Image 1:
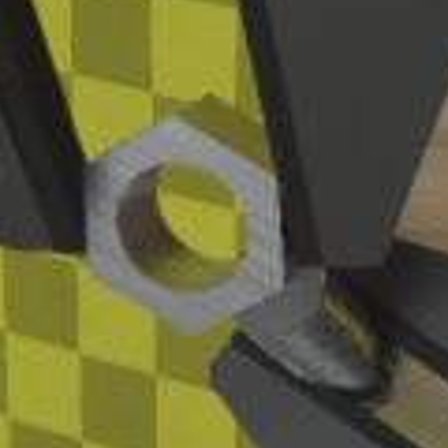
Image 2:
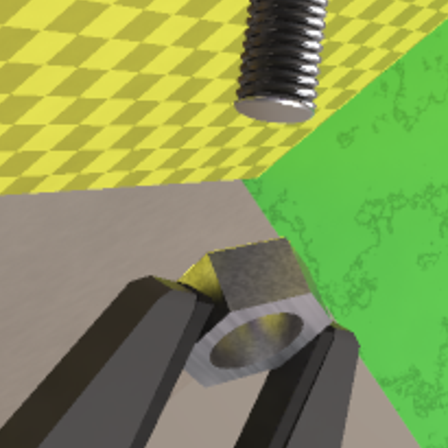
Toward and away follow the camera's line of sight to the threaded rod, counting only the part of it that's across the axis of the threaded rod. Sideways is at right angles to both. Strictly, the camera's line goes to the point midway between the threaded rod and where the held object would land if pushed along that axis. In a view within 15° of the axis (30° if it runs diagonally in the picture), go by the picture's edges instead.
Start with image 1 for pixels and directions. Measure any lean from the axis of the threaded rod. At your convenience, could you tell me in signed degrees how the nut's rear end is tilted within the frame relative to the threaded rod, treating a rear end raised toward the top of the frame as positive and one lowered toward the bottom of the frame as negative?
-33.0°

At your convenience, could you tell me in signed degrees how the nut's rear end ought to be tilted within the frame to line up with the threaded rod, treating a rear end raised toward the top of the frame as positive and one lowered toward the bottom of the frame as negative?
+33.0°

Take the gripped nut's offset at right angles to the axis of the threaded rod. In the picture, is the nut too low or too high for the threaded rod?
It's too high in the picture.

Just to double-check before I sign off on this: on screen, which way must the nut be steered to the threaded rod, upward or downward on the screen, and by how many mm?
Downward, 2 mm

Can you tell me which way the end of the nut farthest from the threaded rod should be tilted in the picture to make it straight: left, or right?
Right

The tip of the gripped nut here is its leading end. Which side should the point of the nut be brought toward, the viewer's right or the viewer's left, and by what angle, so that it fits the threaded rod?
The viewer's left, 4.8°

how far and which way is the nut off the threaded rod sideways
1 mm right
